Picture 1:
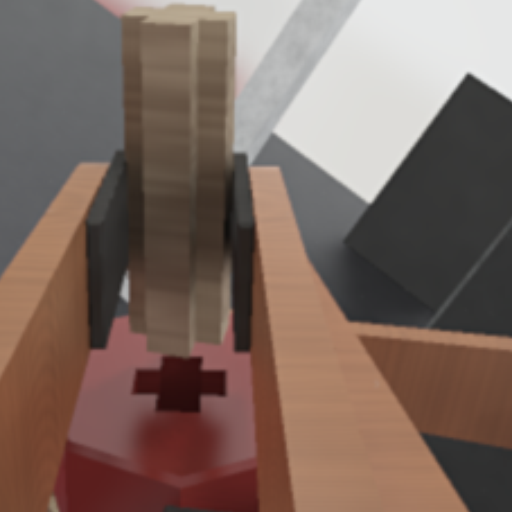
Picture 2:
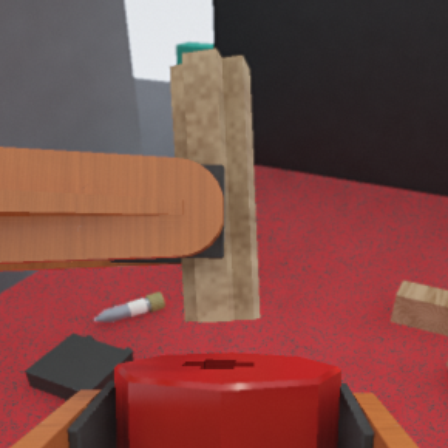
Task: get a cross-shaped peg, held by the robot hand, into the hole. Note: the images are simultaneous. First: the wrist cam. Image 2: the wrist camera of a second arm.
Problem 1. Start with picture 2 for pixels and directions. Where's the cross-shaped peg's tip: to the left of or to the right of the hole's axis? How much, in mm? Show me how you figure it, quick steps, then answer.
Leading end at (223, 319), hole at (218, 364)
Gap along the axis ≈ 10.9 mm
Pushed straight in, it lands at (222, 364)
Its miss has a component of 4.3 px right
Scale that way ≈ 4.07 px/mm
Offset = 4.3 / 4.07 = 1.1 mm
Answer: 1.1 mm right
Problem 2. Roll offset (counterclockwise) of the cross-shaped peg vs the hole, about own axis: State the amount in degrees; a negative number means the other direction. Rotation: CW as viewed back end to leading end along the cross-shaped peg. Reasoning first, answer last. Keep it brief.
Across its leading end, its midline runs from (190, 320) to (257, 318)
Matched to the hole, that would run from (188, 321) to (257, 318)
So it's rolled about 12° clockwise
Answer: -12
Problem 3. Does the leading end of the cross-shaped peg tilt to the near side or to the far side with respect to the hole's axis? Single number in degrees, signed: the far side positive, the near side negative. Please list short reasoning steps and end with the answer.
Leading end at (223, 319)
50 mm back along its center line: (211, 102)
If it were straight, that would be at (223, 102)
The difference has a component of 0.4 px to the far side
At about 1.59 px/mm, that's 0.4 / 1.59 = 0.3 mm
Its back end leans asin(0.3 / 50) = 0° that way
Answer: 0
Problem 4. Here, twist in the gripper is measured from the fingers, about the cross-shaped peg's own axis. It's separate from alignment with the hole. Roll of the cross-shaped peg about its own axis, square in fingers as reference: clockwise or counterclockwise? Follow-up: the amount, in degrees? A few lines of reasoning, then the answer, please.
Across its leading end, its midline runs from (190, 320) to (257, 318)
Square in the fingers, that would run from (188, 321) to (257, 318)
So it's rolled about 12° clockwise
Answer: 12 degrees clockwise
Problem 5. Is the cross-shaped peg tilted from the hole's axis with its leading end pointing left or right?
Right
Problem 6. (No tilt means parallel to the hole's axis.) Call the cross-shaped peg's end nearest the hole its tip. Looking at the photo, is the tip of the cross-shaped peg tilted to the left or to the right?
To the right.
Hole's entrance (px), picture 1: (180, 382)
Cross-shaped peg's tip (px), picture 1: (180, 326)
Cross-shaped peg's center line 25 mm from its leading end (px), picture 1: (180, 202)
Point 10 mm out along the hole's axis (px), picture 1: (180, 334)
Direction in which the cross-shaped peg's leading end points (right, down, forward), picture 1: [-0.02, 0.94, 0.33]
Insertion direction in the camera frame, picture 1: [-0.02, 0.96, 0.28]
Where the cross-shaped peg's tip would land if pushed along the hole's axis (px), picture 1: (179, 378)
